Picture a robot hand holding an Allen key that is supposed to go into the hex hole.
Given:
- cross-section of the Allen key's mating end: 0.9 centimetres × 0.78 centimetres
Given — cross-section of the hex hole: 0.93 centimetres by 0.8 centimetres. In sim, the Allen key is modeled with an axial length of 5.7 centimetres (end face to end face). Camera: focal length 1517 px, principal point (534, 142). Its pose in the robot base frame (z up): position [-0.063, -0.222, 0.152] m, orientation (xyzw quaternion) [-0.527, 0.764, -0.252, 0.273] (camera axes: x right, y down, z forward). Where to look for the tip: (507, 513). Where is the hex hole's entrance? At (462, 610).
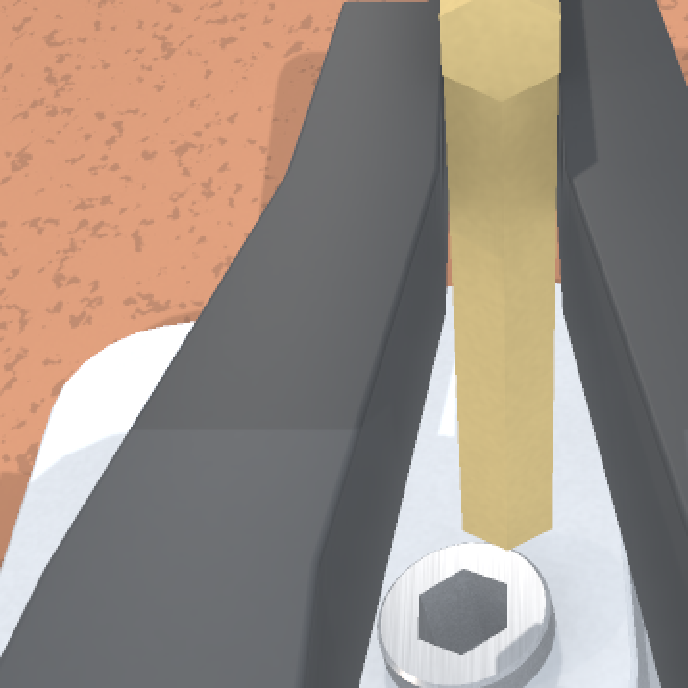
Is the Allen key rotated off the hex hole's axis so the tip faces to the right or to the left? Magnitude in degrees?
left, 9°
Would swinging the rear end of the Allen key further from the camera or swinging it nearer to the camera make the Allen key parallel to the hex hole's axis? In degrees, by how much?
further, 3°
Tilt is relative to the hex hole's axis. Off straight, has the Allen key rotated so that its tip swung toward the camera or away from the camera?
Away from the camera
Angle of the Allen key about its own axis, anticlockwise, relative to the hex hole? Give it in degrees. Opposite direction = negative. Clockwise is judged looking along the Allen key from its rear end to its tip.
0
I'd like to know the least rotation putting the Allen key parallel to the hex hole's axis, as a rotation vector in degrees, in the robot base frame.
[-9, 3, 2]
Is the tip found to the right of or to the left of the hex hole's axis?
right
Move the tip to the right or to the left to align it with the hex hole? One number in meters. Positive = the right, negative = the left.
-0.0061
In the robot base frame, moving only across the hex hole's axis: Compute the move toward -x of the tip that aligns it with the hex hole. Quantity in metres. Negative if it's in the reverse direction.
+0.0025
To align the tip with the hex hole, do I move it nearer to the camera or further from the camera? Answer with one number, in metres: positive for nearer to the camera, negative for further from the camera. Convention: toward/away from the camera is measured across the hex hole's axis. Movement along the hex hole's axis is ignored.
+0.0027
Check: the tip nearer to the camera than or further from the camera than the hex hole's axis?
further
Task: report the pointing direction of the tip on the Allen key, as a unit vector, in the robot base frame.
[-0.12, 0.20, -0.97]
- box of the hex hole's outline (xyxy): [417, 570, 507, 653]
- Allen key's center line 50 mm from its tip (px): (500, 35)
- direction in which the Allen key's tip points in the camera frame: [0.00, 0.80, 0.60]
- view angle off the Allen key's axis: 39°
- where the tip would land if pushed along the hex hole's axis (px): (521, 567)
